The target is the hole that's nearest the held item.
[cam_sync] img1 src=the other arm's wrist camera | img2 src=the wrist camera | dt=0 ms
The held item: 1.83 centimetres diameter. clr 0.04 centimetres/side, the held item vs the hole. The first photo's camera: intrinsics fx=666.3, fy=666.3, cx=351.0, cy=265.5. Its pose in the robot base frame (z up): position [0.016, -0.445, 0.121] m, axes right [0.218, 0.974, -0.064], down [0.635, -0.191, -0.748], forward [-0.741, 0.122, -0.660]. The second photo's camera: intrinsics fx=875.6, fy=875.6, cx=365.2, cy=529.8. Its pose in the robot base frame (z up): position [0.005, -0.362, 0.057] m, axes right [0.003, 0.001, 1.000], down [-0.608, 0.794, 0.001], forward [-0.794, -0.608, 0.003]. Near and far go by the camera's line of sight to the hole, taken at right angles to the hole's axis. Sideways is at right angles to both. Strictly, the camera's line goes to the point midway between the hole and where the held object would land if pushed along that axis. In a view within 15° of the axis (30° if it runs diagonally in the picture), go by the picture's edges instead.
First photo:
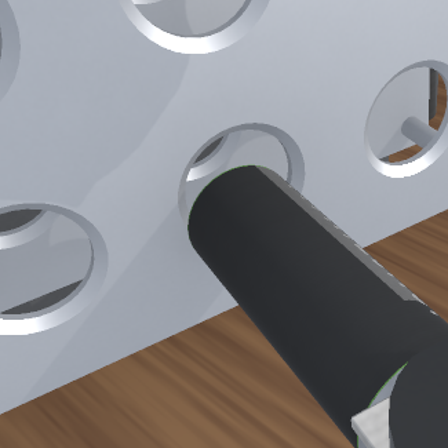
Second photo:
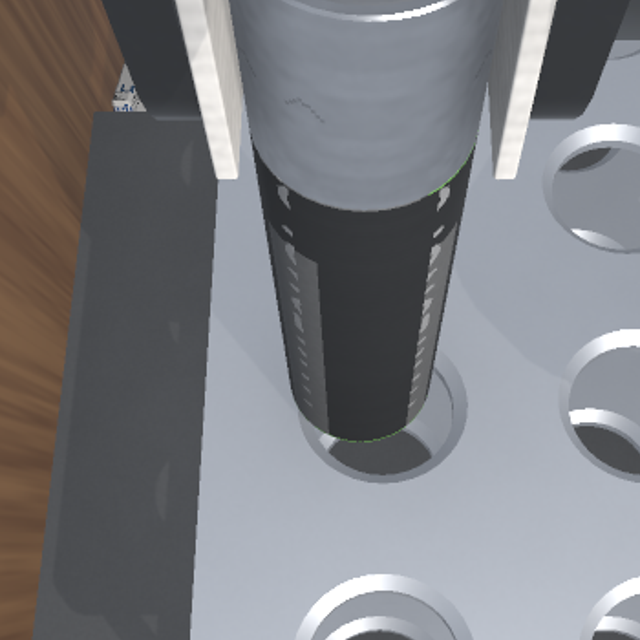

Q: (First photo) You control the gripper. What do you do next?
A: Shift the held item 3.6 mm to the right and 1.7 mm nearer to the camera. Then guide it straight in.
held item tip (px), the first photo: (240, 215)
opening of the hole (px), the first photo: (244, 188)
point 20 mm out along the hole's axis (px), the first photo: (304, 251)
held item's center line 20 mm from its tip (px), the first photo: (302, 280)
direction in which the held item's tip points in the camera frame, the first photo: [-0.56, -0.52, 0.65]
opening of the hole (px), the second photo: (382, 403)
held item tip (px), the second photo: (360, 378)
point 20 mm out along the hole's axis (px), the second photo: (386, 324)
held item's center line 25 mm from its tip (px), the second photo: (361, 270)
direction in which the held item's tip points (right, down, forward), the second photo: [-0.01, 0.28, 0.96]
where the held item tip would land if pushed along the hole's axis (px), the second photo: (360, 386)
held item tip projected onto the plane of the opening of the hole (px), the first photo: (233, 208)
